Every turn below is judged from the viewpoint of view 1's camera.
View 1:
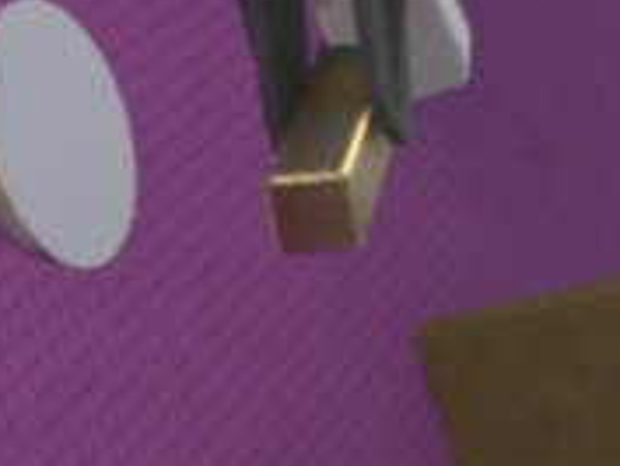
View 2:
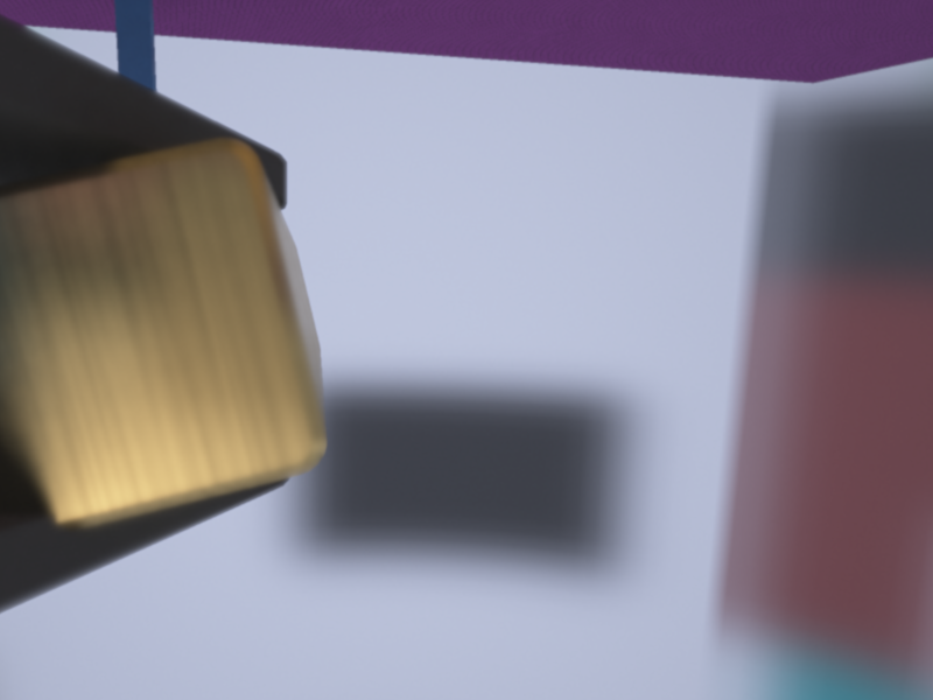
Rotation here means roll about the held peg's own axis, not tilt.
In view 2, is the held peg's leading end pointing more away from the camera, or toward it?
away

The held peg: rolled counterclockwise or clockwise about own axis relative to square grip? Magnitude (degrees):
clockwise, 13.0 degrees

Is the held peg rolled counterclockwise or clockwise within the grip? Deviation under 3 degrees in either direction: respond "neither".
clockwise
